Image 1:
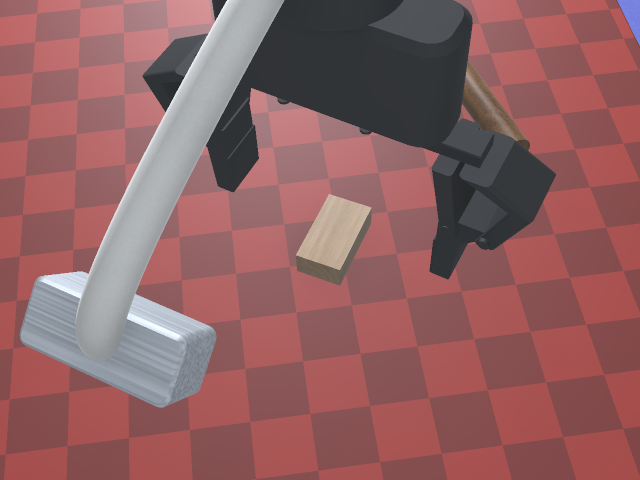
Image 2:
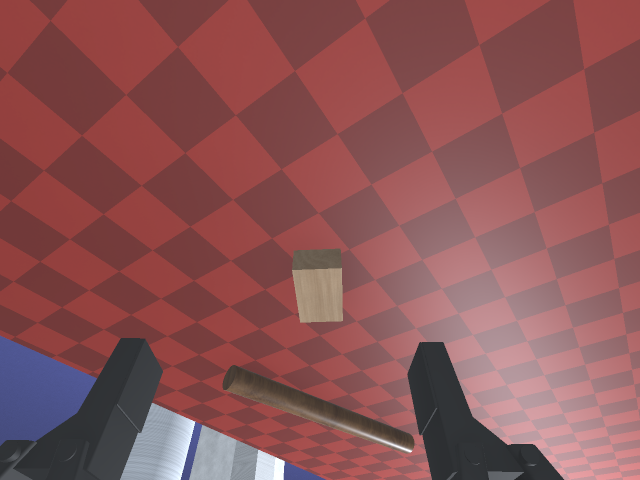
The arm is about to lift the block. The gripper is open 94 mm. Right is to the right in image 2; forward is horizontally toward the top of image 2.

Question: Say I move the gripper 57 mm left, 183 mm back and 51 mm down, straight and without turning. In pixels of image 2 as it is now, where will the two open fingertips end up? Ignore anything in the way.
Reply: (177, 417) and (292, 418)

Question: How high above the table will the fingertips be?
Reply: 6 mm

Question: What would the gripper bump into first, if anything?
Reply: The rod

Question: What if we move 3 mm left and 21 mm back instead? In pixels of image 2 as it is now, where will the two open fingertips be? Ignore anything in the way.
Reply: (163, 383) and (395, 385)

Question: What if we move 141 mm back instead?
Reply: (225, 474) and (373, 475)

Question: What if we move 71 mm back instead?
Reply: (199, 431) and (387, 432)

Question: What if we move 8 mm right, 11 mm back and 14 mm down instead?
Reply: (196, 337) and (421, 340)

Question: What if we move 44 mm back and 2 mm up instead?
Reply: (184, 411) and (396, 413)

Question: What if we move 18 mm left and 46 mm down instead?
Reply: (152, 265) and (355, 268)
